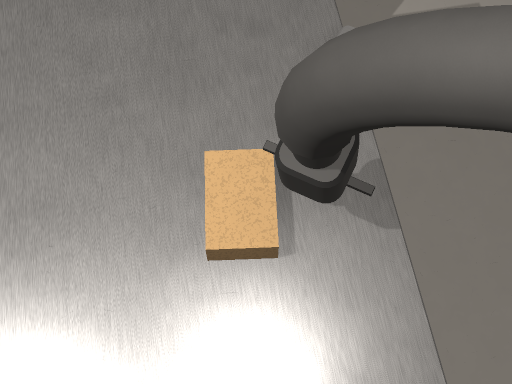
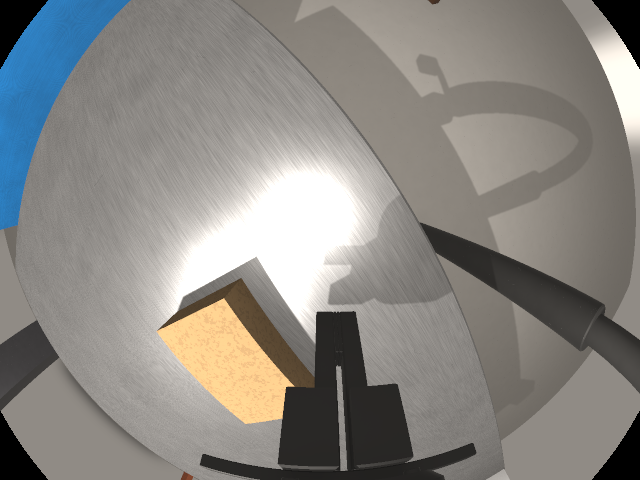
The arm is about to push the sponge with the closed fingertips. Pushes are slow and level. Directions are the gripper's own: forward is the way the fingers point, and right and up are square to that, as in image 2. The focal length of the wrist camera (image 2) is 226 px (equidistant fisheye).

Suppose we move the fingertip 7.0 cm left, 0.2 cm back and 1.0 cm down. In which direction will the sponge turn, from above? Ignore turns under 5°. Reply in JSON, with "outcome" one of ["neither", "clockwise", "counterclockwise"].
{"outcome": "counterclockwise"}
